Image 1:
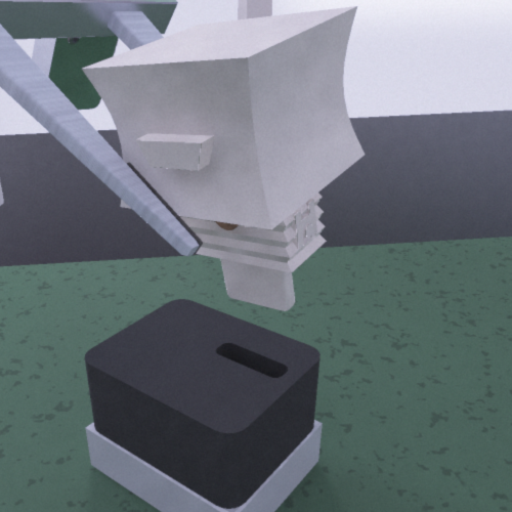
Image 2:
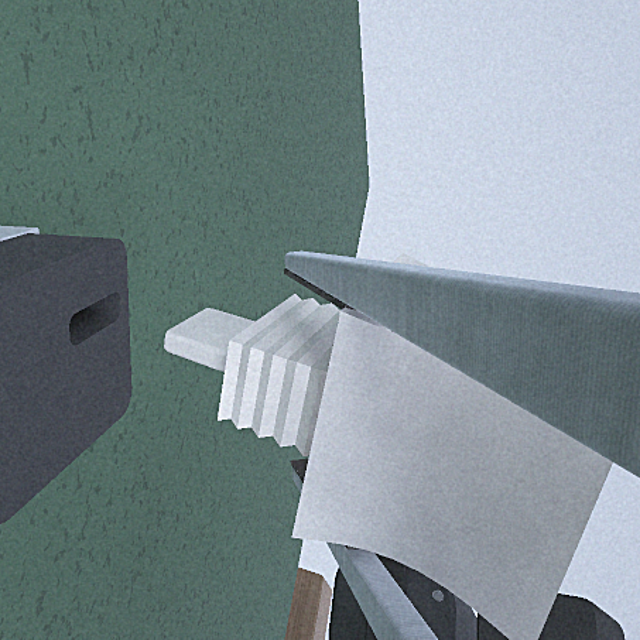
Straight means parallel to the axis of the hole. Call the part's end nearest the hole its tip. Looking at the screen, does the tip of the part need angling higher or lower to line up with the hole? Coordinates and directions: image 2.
Lower

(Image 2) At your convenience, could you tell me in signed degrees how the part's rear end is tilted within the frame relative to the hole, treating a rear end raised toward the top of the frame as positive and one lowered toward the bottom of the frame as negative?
-9°

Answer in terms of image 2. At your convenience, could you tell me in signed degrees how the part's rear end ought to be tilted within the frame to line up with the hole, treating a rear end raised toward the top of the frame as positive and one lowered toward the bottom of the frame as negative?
+9°

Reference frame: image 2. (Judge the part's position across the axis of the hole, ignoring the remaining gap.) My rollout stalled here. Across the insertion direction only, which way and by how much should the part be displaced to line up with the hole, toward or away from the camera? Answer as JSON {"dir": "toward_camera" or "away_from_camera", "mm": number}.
{"dir": "toward_camera", "mm": 3.8}

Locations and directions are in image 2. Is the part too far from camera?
Yes

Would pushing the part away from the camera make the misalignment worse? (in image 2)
Yes

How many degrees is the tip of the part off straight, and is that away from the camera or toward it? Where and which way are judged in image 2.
3°, away from the camera

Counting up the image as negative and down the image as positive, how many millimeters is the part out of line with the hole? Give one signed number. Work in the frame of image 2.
-0.8 mm

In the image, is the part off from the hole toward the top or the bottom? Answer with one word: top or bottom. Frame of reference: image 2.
top

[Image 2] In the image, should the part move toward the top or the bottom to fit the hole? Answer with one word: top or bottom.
bottom
